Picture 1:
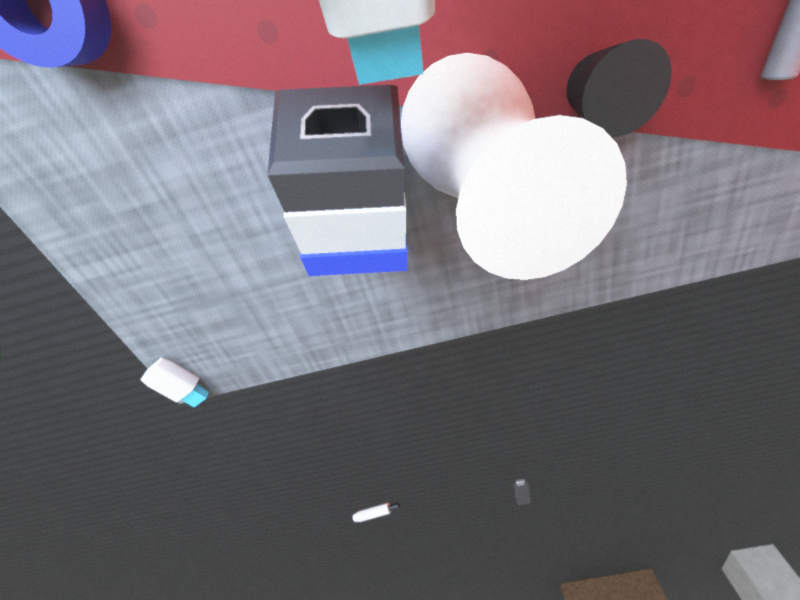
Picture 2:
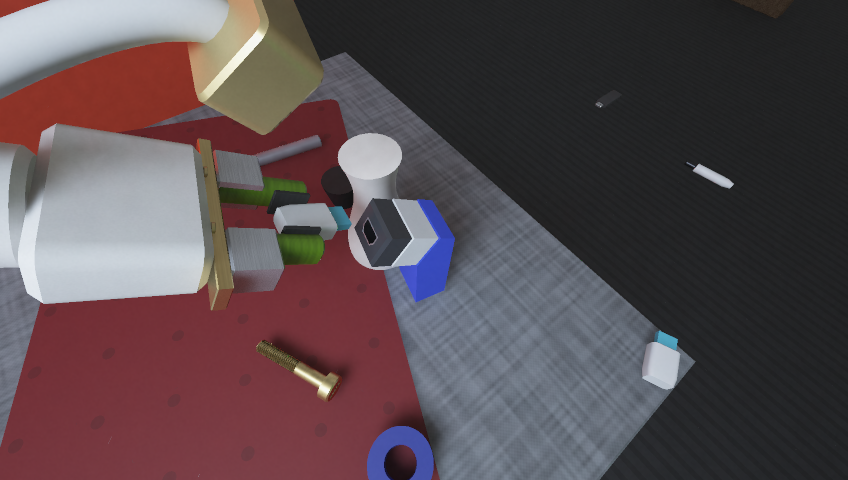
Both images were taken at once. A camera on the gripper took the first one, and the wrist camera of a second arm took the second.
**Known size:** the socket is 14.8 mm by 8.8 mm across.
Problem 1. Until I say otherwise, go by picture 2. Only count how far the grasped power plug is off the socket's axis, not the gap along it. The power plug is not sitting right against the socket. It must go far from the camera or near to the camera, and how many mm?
Near to the camera, by 12 mm.
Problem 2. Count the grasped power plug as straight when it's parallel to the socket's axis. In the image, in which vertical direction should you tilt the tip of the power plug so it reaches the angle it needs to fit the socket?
Down
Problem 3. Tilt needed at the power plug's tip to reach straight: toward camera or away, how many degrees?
Toward, 4.8°
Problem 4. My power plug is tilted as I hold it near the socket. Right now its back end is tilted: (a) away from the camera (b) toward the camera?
b
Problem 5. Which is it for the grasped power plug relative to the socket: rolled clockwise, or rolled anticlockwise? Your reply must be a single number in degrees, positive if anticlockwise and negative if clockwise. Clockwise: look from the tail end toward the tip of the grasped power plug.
-0.8
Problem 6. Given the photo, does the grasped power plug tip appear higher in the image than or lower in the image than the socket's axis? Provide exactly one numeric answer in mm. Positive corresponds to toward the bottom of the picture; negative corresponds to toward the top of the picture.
-8
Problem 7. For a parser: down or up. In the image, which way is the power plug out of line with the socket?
up
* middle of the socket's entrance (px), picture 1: (335, 120)
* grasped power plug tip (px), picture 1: (390, 67)
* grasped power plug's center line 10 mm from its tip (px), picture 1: (382, 20)
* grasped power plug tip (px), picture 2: (344, 219)
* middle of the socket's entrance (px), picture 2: (369, 232)
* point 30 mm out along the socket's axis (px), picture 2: (323, 232)
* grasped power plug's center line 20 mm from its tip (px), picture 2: (314, 222)
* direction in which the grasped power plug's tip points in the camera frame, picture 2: [0.69, -0.13, 0.72]
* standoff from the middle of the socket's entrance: 10 mm
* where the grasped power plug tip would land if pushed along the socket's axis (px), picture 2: (359, 219)
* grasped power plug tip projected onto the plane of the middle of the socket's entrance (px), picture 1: (391, 107)
